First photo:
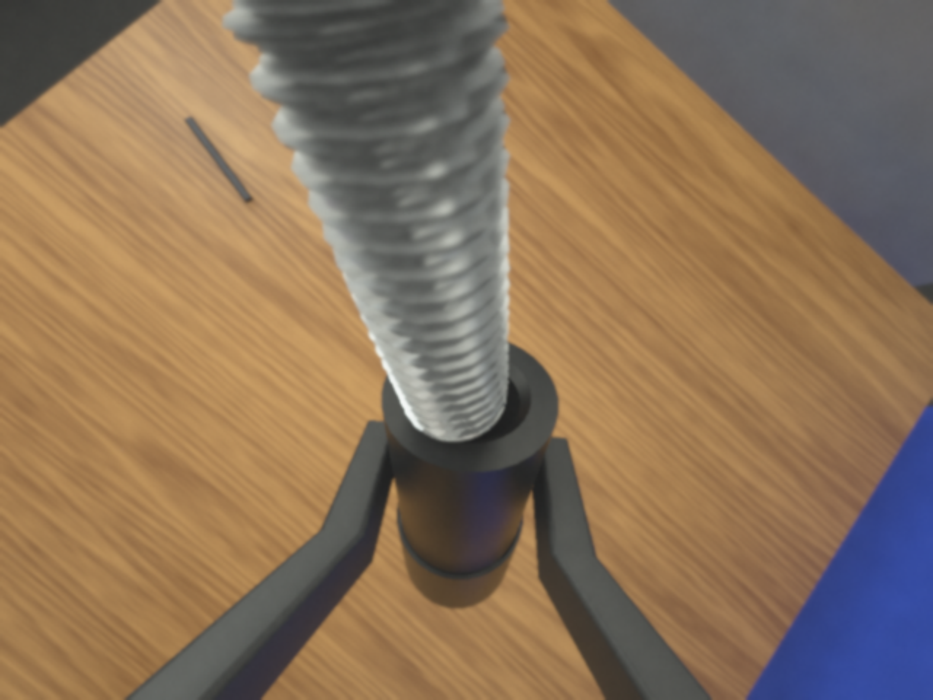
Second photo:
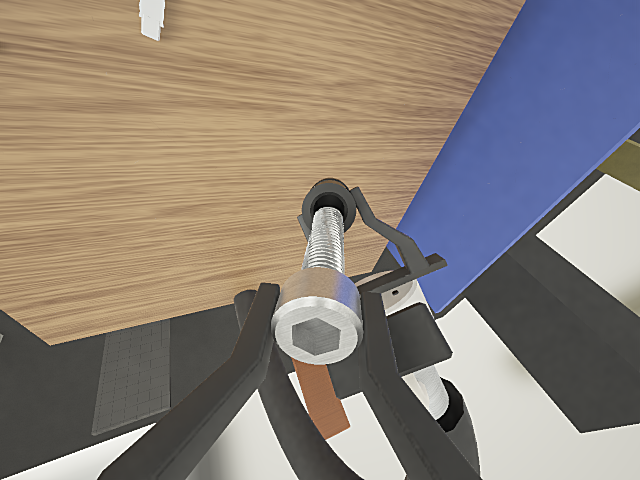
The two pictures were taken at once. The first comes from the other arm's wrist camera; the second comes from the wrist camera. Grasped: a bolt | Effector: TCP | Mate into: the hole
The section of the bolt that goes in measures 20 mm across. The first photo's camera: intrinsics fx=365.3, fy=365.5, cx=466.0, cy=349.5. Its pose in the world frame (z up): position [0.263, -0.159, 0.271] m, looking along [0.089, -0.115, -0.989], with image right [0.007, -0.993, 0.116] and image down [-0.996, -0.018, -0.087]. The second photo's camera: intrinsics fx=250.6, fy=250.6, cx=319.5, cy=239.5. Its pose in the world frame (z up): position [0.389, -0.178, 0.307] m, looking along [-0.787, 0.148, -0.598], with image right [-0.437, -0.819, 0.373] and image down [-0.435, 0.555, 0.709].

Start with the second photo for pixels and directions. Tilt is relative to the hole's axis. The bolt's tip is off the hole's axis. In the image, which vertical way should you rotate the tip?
Down
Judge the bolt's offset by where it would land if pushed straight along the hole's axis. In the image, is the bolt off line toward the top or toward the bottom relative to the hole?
Toward the bottom
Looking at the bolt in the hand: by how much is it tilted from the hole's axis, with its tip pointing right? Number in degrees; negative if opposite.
1
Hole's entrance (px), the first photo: (470, 390)
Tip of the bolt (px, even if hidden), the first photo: (456, 395)
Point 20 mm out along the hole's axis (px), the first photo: (477, 314)
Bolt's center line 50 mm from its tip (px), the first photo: (390, 99)
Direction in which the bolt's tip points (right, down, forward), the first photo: [0.09, 0.59, 0.80]
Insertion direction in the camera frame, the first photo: [-0.05, 0.73, 0.68]
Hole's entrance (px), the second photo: (328, 210)
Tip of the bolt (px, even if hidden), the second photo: (328, 220)
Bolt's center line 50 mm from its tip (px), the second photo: (324, 260)
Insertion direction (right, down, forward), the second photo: [0.05, -0.26, 0.96]
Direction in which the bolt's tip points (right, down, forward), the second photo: [0.07, -0.47, 0.88]
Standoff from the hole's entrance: 3.8 mm
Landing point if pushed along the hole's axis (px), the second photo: (328, 219)
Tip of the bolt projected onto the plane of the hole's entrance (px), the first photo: (455, 407)
